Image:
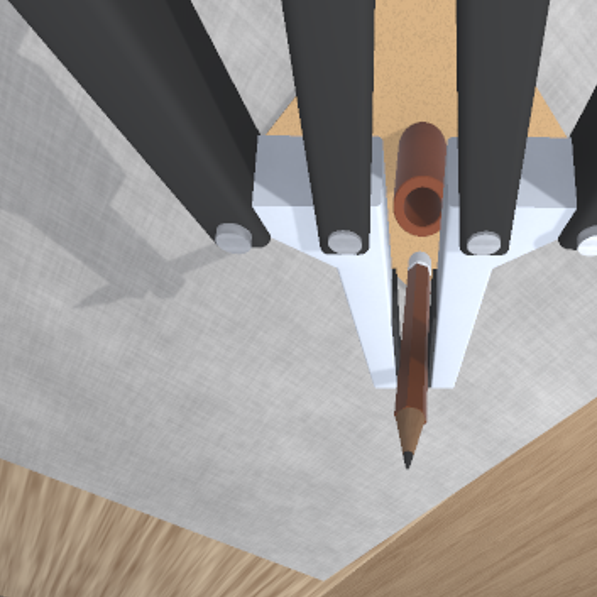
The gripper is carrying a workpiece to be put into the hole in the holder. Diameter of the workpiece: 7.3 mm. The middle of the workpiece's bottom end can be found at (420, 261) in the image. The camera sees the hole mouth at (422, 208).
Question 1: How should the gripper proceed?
Swing the workpiece's rear end 2.8° away from the camera, pivoting on its leading end. Shift the workpiece 5.2 mm towards the camera. Then slide it straight in.

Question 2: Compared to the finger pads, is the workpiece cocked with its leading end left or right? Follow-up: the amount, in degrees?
1.9° right
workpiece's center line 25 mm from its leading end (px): (417, 299)
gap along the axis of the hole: 28.6 mm
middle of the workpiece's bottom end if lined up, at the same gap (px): (422, 245)
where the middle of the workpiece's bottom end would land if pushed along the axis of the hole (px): (420, 222)
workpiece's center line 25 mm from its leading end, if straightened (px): (419, 303)
